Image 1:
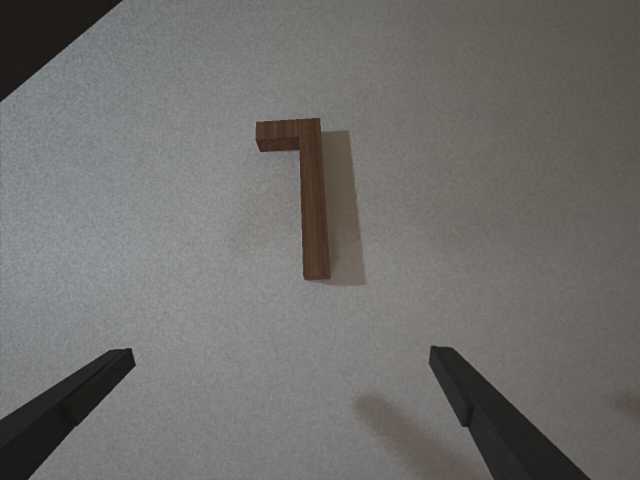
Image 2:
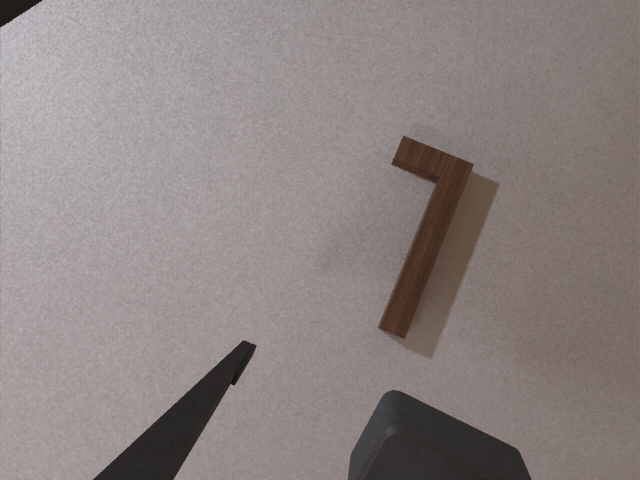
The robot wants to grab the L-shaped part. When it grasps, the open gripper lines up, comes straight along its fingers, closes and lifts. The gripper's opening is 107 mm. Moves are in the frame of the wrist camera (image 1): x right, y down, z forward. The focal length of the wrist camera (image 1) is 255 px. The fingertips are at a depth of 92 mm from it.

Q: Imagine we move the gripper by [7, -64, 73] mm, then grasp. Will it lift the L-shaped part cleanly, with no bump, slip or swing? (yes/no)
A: yes

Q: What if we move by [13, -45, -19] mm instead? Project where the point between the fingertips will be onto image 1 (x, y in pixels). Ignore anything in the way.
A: [314, 228]

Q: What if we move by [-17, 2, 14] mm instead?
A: [243, 346]

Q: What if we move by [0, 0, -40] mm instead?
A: [248, 443]

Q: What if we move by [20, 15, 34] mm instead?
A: [331, 355]
